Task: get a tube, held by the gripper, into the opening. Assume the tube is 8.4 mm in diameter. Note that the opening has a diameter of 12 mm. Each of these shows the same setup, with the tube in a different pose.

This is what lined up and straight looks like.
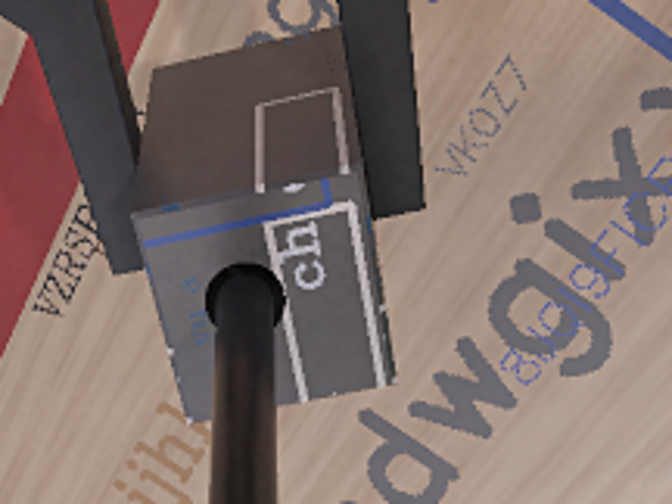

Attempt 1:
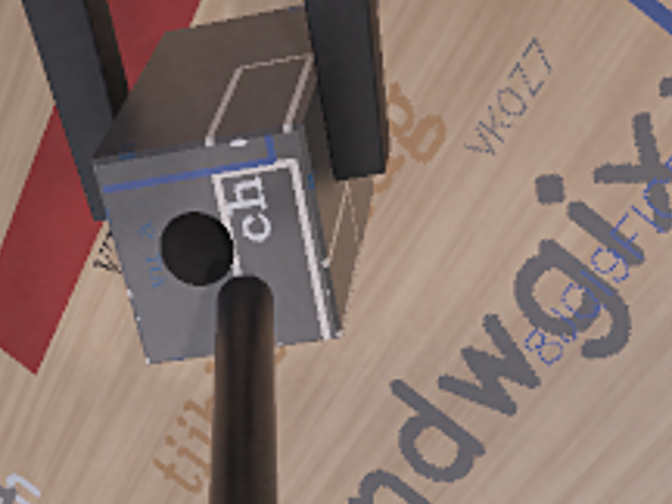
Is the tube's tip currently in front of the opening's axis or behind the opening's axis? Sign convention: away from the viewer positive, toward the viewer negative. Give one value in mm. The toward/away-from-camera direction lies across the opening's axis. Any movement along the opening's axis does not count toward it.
-3.8
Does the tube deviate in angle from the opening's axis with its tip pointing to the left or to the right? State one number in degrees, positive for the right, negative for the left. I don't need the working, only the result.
-7.4
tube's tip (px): (245, 302)
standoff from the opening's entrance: 18.3 mm

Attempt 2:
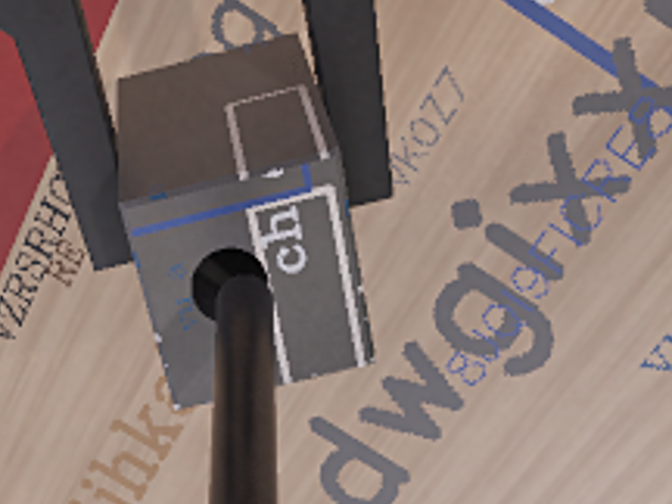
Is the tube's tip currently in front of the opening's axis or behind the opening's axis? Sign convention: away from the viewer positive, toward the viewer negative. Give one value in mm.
-1.4
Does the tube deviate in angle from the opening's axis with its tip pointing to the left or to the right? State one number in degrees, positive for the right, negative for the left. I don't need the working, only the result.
4.6
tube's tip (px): (245, 302)
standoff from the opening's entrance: 10.0 mm

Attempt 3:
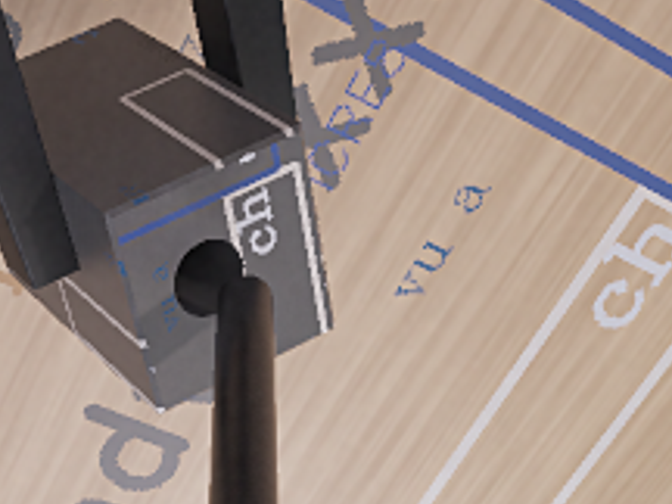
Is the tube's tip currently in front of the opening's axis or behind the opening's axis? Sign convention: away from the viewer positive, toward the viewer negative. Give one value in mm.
0.6
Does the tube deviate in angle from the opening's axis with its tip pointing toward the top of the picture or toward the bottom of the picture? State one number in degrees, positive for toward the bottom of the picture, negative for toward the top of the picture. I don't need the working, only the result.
-20.0
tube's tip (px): (245, 302)
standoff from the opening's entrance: 10.0 mm

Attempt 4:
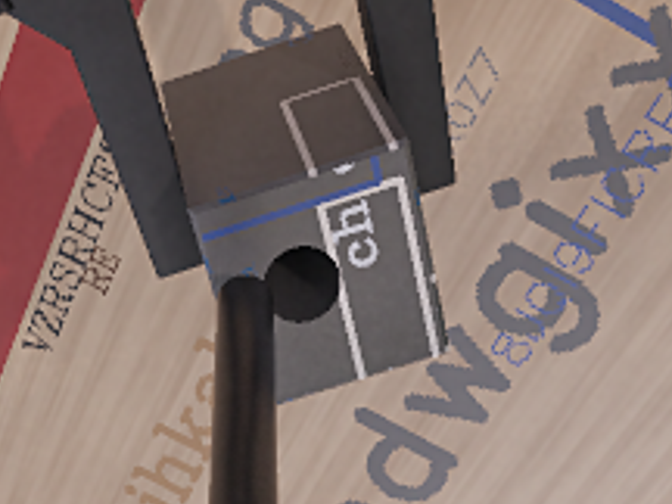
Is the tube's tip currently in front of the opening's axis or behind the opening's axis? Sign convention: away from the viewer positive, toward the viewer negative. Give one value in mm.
-3.6
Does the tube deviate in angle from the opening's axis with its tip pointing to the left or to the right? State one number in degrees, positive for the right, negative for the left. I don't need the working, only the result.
6.8
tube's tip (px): (245, 302)
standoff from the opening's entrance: 7.3 mm

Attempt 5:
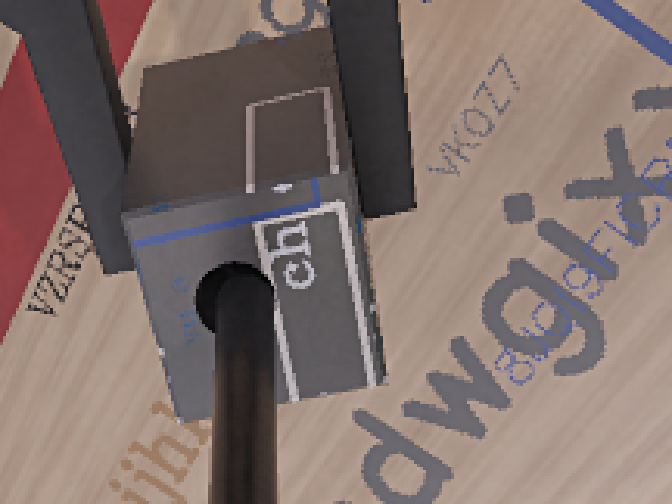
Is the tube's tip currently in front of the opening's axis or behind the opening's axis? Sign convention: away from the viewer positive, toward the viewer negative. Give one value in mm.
0.0
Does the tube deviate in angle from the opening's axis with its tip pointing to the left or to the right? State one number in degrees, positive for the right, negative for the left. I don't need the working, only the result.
0.0
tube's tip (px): (245, 302)
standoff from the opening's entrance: 0.2 mm
